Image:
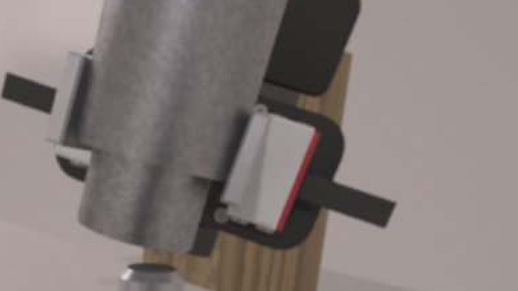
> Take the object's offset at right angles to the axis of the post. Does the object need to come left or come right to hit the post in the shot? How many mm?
Right, 4.6 mm
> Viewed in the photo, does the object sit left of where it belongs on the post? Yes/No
Yes
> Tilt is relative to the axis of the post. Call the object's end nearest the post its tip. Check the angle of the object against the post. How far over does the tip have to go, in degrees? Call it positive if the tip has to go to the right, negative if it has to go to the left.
+11.7°
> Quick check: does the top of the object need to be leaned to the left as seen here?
Yes.
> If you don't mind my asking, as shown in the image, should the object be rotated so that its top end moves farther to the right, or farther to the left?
Its top end should move 11.7° farther to the left.
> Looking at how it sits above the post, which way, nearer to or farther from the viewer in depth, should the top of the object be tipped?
Away from the viewer
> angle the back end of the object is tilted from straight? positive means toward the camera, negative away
+2.1°
